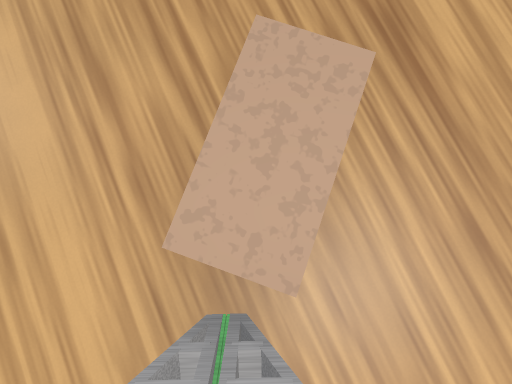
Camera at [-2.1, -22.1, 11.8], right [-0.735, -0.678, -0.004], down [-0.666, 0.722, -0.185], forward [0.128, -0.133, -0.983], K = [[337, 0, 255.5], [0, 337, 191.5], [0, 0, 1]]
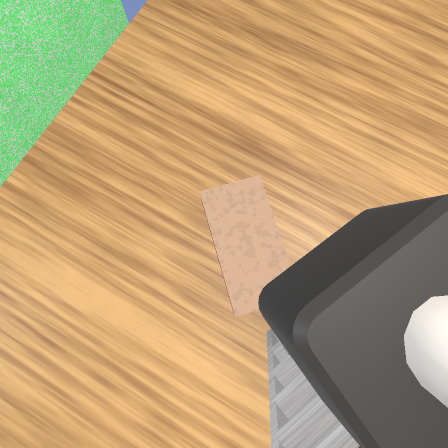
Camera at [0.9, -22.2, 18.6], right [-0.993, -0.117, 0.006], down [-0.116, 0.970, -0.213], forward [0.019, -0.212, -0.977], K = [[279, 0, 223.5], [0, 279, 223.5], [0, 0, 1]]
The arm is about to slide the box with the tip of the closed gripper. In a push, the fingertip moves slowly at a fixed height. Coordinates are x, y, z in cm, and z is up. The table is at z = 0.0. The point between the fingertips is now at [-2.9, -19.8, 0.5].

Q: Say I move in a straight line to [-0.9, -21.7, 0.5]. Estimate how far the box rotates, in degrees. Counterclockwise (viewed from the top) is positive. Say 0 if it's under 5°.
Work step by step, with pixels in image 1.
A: The push goes from [227, 330] to [222, 241].
In image 1, it goes mostly up.
The center of mass is at [272, 158]. Projected to the push's height, it's at [271, 165].
The push's line passes left of the center of mass.
Pushing up, left of the center of mass, turns it clockwise.
Answer: -6

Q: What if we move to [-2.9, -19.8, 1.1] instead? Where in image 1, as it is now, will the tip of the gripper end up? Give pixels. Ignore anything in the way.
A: [224, 333]
